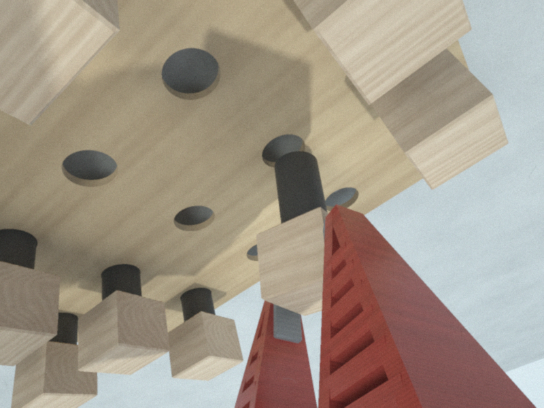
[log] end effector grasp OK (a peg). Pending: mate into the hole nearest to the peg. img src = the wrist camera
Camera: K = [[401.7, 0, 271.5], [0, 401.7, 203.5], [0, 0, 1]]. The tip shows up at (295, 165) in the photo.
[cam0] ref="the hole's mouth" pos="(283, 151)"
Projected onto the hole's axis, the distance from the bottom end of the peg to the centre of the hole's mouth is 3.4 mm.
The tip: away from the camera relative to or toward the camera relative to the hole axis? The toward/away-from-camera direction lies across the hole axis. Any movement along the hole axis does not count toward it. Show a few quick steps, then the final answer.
Tip at (295, 165), hole at (283, 151)
Gap along the axis ≈ 3.4 mm
Pushed straight in, it lands at (292, 157)
Its miss has a component of 9.0 px away from the camera
Scale that way ≈ 2.24 px/mm
Offset = 9.0 / 2.24 = 4.0 mm
So: Away
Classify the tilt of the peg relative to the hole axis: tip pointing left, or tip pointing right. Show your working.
Tip at (295, 165)
30 mm back along its center line: (310, 255)
If it were straight, that would be at (331, 246)
The difference has a component of 22.8 px left
At about 3.87 px/mm, that's 22.8 / 3.87 = 5.9 mm
Its rear end leans asin(5.9 / 30) = 11° that way, so its tip points right
So: Right
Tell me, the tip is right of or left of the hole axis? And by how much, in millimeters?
Right, 1.7 mm
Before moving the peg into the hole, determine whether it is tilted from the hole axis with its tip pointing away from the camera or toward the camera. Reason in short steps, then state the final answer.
If it were straight, the peg would be seen about 49° from end-on
It's seen about 52° from end-on
Its rear end leans 52 - 49 = 3° away from the camera, so its tip points toward the camera
So: Toward
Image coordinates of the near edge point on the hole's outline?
(277, 136)
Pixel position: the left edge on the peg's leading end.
(275, 170)
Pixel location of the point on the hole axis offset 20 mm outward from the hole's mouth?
(304, 202)
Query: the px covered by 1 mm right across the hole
3.4
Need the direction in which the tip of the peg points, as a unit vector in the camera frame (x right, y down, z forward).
[-0.09, -0.83, 0.55]
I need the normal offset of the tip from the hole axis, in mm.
4.4 mm
